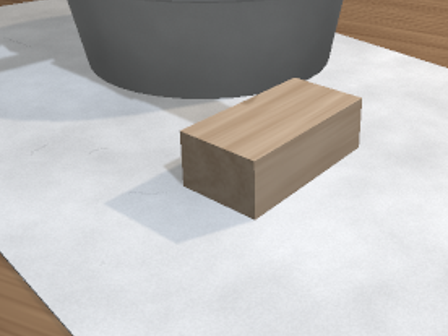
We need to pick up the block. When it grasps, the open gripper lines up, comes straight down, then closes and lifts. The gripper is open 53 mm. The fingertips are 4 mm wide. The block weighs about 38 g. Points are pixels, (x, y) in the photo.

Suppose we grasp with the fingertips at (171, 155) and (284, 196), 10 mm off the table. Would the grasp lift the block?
Yes.
